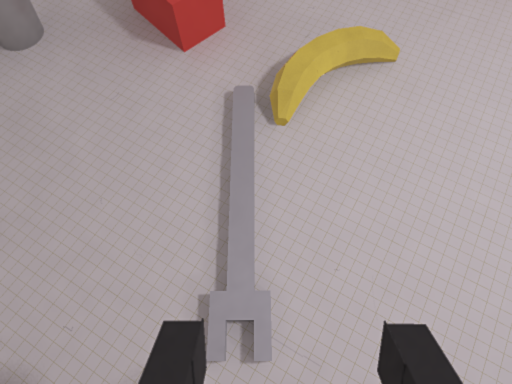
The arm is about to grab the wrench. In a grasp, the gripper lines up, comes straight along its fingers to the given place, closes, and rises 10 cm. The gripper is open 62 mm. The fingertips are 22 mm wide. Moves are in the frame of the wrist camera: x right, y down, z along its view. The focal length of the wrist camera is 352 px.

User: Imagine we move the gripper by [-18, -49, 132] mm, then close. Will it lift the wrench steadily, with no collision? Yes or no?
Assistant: No

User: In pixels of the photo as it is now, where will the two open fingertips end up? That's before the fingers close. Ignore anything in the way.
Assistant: [207, 198] and [291, 198]
